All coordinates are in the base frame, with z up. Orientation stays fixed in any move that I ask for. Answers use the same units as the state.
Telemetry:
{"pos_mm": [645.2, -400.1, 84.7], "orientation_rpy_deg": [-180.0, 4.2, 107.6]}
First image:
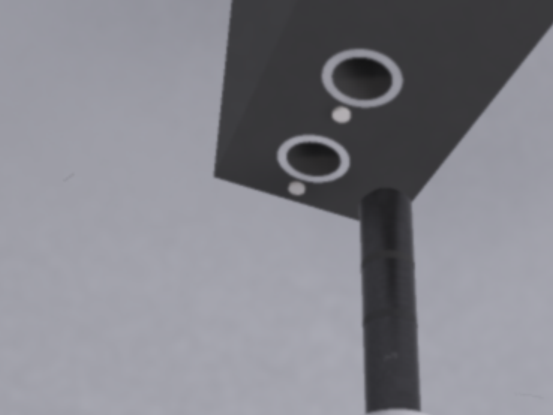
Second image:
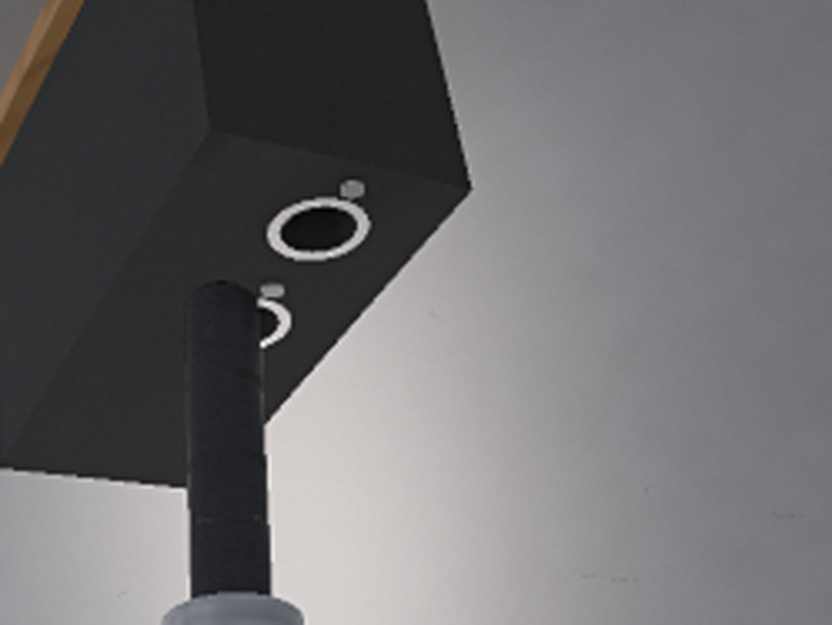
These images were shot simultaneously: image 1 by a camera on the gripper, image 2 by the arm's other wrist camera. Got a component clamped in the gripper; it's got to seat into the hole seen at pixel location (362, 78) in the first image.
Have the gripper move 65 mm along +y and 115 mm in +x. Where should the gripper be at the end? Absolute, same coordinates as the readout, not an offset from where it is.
[760.2, -335.1, 84.7]
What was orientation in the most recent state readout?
[-180.0, 4.2, 107.6]
